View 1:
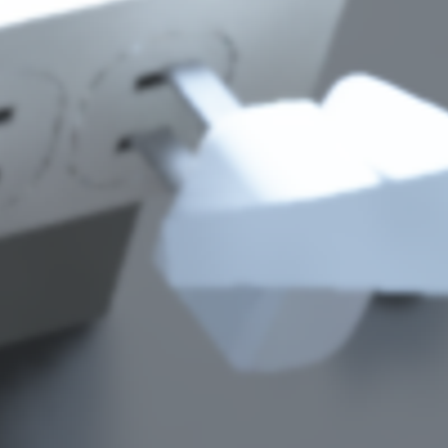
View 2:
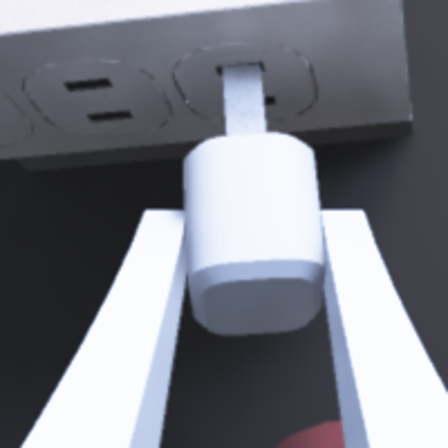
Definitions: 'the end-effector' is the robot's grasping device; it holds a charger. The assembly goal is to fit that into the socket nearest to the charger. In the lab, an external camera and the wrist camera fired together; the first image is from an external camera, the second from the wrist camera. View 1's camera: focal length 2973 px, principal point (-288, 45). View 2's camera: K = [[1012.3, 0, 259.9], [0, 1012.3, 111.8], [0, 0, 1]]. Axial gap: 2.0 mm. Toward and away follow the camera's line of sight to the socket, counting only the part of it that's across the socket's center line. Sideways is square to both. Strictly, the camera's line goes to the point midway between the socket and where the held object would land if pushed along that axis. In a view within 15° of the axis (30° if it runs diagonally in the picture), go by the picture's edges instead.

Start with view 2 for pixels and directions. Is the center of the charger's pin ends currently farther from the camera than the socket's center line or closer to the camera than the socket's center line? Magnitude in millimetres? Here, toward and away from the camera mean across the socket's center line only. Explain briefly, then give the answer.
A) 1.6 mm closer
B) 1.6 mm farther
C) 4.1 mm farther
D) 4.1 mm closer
View 2: tip at (241, 85), socket at (246, 86)
View 1: tip at (162, 98), socket at (151, 109)
Let g be the gap along the axis, d the offset away from view 2's camera, and s the offset to the right in view 2
s ≈ -0.9 mm
In view 2 it looks -0.2 mm out along the axis: 0.88 g + 0.47 d = -0.2
In view 1 it looks 2.2 mm across the axis (right is positive): -0.69 d + 0.72 s = 2.2
Solving: g = 2.0 mm, d = -4.1 mm
Final answer: D
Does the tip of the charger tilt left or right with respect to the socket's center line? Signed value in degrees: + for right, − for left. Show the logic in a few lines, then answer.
Tip at (241, 85)
30 mm back along its center line: (253, 246)
If it were straight, that would be at (244, 249)
The difference has a component of 9.6 px right
At about 6.26 px/mm, that's 9.6 / 6.26 = 1.5 mm
Its back end leans asin(1.5 / 30) = 3° that way, so its tip points left
Final answer: -3
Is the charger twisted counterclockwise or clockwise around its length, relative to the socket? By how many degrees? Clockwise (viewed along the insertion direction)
10° clockwise
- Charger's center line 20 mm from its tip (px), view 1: (241, 195)
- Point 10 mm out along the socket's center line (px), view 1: (185, 159)
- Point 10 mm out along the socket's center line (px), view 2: (247, 136)
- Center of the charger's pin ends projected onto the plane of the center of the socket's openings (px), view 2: (241, 75)
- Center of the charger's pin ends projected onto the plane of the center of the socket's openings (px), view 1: (156, 89)
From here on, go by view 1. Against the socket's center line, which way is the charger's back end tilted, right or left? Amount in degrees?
4° right
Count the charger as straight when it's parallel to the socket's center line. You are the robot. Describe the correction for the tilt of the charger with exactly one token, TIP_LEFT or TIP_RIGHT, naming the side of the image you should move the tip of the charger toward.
TIP_RIGHT
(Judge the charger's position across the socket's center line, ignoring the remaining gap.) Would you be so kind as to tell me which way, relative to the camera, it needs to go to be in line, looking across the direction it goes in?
Away from the camera
